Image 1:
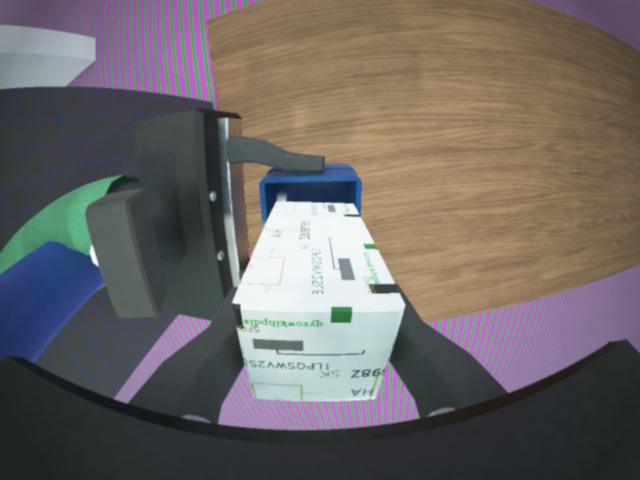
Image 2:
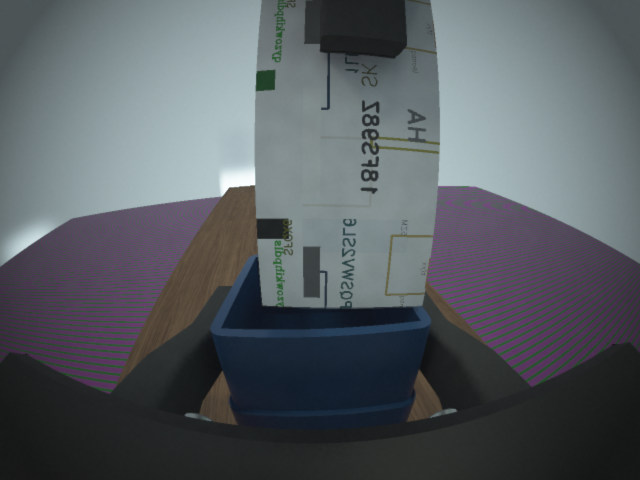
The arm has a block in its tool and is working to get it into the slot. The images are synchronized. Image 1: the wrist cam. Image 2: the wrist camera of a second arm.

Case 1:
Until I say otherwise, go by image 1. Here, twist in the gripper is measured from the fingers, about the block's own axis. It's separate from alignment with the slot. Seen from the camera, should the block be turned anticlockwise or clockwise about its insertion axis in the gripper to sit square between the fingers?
Anticlockwise

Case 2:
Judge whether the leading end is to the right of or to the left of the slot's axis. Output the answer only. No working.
right

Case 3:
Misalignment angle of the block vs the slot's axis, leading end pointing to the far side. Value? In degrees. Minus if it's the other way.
-1

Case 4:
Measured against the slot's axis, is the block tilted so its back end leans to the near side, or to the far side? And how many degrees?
far side, 1 degree

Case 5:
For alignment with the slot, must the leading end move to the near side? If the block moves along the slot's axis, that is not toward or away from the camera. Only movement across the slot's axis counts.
yes

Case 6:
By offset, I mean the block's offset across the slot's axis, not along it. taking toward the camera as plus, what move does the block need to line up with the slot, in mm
+6 mm

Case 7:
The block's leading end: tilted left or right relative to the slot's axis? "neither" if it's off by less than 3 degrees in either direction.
neither

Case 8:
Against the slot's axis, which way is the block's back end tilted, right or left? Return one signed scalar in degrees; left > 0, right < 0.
-1

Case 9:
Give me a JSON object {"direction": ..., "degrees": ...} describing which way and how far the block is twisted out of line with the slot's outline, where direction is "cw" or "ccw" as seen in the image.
{"direction": "cw", "degrees": 3}

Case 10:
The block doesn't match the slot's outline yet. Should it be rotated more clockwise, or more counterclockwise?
It should be rotated more counterclockwise.
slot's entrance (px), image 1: x=311, y=225
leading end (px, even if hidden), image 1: x=313, y=237
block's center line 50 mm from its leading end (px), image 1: x=315, y=293
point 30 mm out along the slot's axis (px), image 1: x=309, y=249
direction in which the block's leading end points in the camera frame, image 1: [-0.03, -0.40, 0.91]
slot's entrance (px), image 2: x=318, y=282
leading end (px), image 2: x=339, y=277
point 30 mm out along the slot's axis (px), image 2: x=316, y=179
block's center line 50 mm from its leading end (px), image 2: x=343, y=104
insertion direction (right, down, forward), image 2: [0.02, 0.96, 0.30]
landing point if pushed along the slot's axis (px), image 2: x=339, y=280
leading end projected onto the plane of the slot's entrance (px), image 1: x=313, y=237
